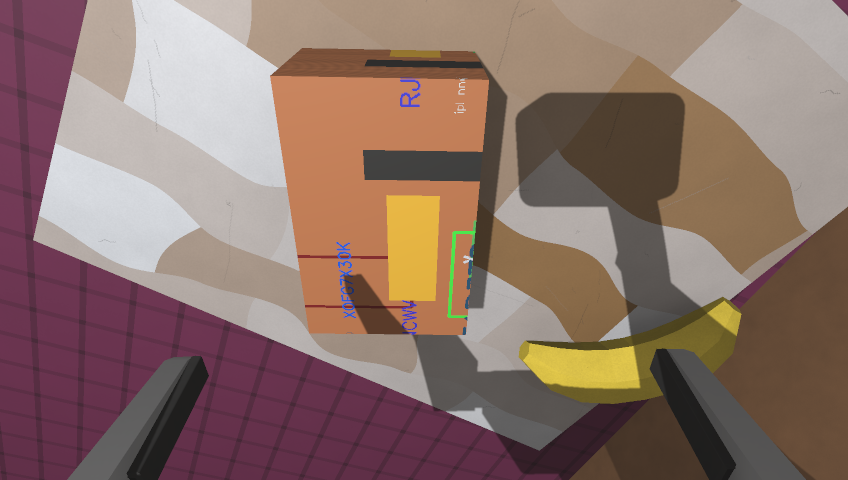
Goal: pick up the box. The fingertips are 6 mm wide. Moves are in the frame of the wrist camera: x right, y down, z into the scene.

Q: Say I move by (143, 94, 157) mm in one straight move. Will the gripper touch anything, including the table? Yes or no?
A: No

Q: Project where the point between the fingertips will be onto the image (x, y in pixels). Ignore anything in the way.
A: (695, 462)

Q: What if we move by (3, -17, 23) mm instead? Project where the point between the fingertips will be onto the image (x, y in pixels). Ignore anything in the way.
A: (439, 268)

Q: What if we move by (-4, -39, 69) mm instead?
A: (415, 196)

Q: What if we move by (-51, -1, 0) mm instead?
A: (168, 358)

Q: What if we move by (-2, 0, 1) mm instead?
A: (420, 359)

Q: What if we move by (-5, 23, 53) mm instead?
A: (412, 392)

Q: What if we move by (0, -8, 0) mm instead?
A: (428, 320)
